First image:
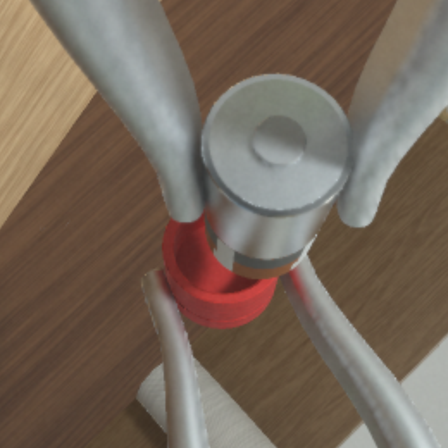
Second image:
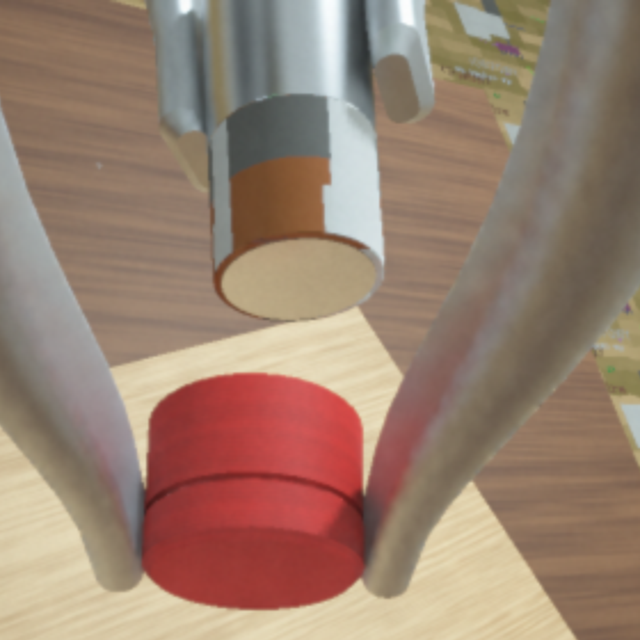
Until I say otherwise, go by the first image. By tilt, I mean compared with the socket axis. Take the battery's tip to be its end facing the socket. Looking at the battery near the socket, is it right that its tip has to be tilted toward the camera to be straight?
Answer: Yes

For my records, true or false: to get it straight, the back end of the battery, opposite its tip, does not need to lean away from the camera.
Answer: False

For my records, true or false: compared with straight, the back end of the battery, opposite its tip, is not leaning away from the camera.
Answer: True

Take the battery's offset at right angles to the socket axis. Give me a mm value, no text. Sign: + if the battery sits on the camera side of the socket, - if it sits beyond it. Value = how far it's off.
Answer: 3.4

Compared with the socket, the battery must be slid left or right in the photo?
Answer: Left
